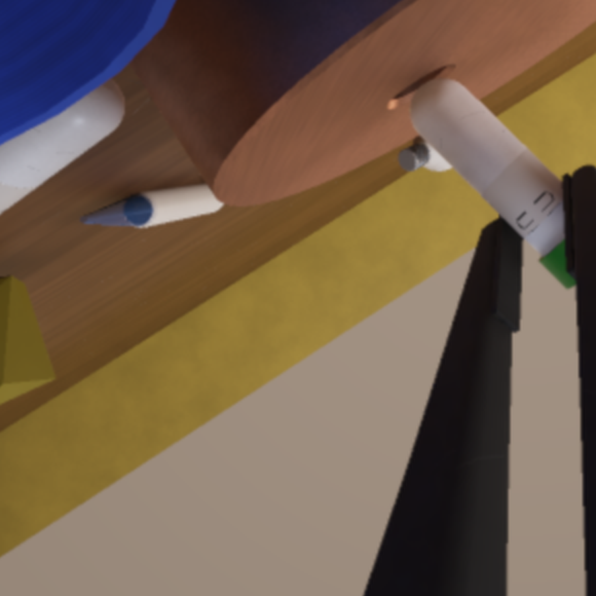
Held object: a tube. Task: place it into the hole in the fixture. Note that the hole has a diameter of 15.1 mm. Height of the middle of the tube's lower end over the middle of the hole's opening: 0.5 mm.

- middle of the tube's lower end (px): [419, 88]
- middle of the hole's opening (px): [421, 86]
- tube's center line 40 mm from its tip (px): [552, 219]
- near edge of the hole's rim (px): [418, 81]
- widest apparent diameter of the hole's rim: 69 px
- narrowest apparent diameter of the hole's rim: 12 px
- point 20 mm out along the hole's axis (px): [471, 163]
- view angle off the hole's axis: 80°
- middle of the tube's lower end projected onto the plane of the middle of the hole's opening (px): [418, 87]
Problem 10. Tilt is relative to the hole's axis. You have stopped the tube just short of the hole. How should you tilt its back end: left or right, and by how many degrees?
Left, 13°
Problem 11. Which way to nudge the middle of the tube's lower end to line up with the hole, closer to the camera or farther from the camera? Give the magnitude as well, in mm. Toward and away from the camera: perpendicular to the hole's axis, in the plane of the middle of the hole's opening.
Can't tell exactly from this view: probably between 3.0 mm closer and 7.0 mm farther. A closer look or another angle would help.
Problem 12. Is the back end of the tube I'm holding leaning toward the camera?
Yes.
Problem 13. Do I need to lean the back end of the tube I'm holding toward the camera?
No.
